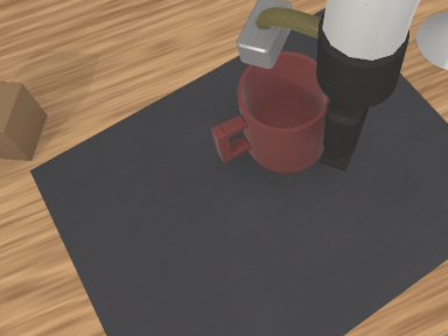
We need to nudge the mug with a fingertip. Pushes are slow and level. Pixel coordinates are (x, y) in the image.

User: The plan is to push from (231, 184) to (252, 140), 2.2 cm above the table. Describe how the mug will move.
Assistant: It slides, and turns clockwise by about 25° (seen from above).
